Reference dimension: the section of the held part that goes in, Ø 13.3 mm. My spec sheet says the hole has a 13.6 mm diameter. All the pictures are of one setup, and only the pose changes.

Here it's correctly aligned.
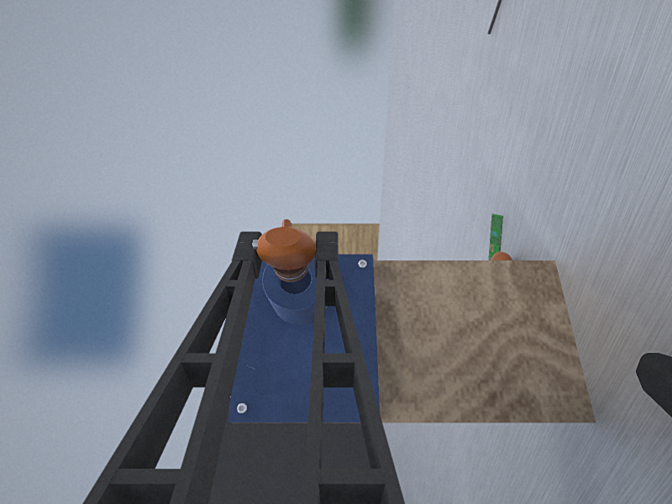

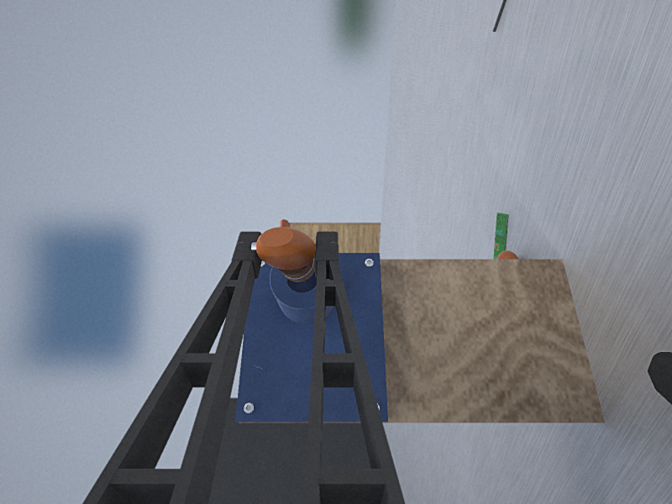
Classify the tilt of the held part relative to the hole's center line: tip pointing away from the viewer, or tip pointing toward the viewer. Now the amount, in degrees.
toward, 3 degrees

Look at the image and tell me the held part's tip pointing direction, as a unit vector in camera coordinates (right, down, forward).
[0.20, 0.39, 0.90]

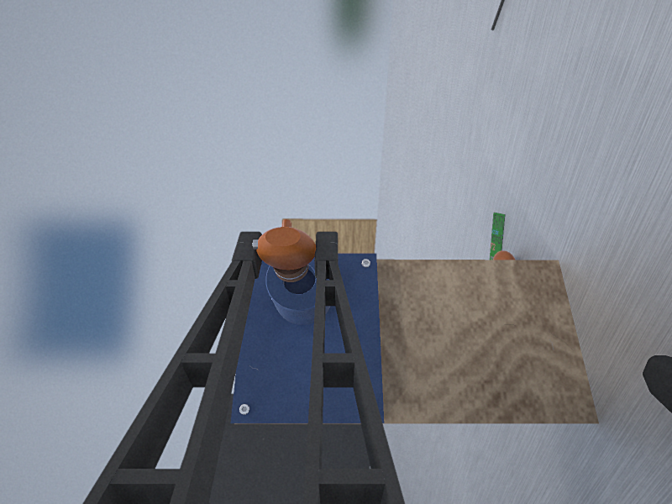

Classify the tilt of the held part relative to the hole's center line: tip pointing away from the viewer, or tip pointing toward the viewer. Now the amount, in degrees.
toward, 1 degree

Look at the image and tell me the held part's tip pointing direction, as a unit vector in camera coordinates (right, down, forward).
[0.00, 0.40, 0.92]

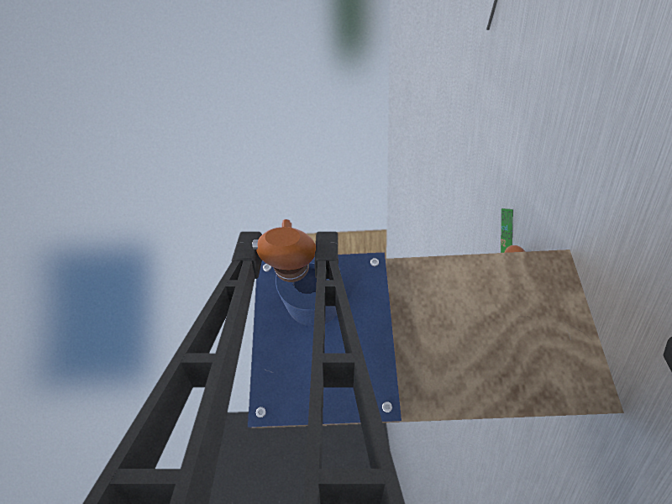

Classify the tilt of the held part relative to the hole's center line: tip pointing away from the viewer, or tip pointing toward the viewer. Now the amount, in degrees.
away, 2 degrees

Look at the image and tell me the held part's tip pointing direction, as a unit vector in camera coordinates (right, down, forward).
[0.01, 0.40, 0.92]

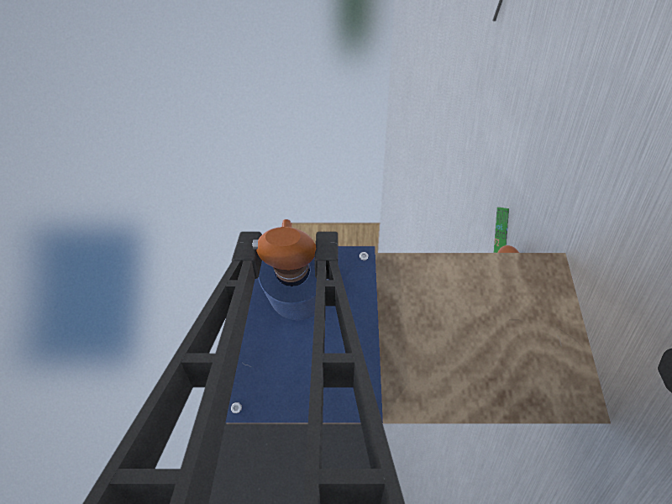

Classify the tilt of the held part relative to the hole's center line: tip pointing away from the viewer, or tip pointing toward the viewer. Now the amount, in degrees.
0 degrees

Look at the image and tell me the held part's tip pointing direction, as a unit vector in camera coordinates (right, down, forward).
[0.00, 0.40, 0.92]

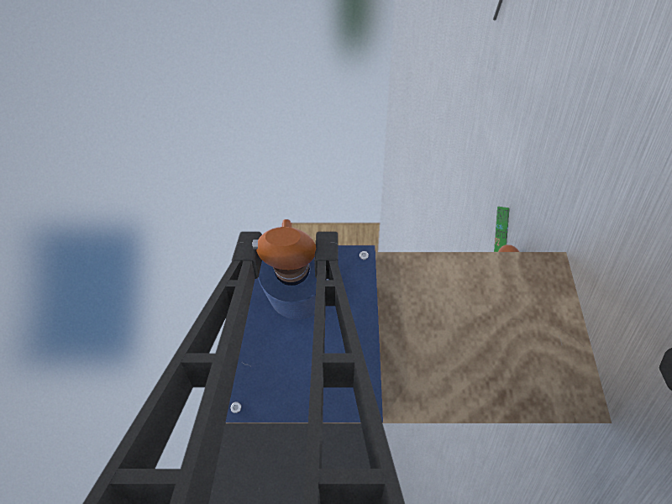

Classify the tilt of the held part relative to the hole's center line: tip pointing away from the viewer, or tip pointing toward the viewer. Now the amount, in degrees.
0 degrees

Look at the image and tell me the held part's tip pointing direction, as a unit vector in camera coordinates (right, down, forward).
[0.00, 0.40, 0.92]

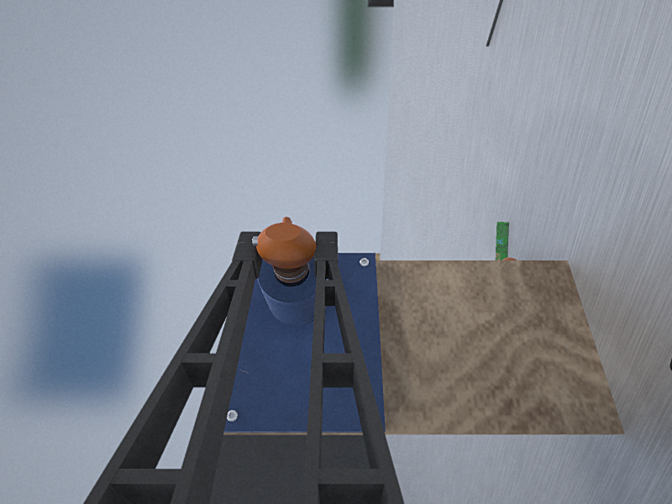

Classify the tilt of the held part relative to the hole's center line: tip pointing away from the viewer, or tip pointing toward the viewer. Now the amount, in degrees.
0 degrees

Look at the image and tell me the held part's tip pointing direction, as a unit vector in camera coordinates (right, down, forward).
[0.00, 0.48, 0.88]
